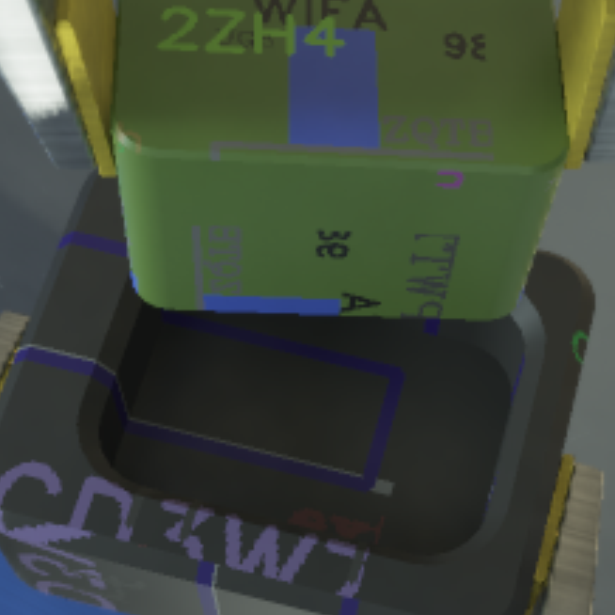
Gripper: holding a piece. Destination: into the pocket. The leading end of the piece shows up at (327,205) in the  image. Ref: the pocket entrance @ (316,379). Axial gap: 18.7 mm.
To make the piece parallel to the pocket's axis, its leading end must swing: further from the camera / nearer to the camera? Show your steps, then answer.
Leading end at (327,205)
20 mm back along its center line: (341,42)
If it were straight, that would be at (329,53)
The difference has a component of 11.9 px further from the camera
At about 9.35 px/mm, that's 11.9 / 9.35 = 1.3 mm
Its tail end leans asin(1.3 / 20) = 4° that way, so its leading end points nearer to the camera
So: further
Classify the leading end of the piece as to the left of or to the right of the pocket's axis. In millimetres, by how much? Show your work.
Leading end at (327,205), pocket at (316,379)
Gap along the axis ≈ 18.7 mm
Pushed straight in, it lands at (326,309)
Its miss has a component of 9.6 px to the right
Scale that way ≈ 8.73 px/mm
Offset = 9.6 / 8.73 = 1.1 mm
So: right, 1.1 mm
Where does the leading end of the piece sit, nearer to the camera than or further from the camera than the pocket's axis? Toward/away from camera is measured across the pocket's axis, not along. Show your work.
Leading end at (327,205), pocket at (316,379)
Gap along the axis ≈ 18.7 mm
Pushed straight in, it lands at (326,309)
Its miss has a component of 69.2 px further from the camera
Scale that way ≈ 7.64 px/mm
Offset = 69.2 / 7.64 = 9.1 mm
So: further
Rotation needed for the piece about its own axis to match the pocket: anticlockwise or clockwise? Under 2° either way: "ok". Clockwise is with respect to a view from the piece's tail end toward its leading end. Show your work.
Across its leading end, its midline runs from (140,197) to (509,212)
Matched to the pocket, that would run from (149,157) to (506,252)
So it's rolled about 16° anticlockwise
So: clockwise
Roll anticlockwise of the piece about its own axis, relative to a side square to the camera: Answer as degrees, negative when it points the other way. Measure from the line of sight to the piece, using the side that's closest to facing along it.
+5
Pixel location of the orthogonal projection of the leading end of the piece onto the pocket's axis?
(316,281)
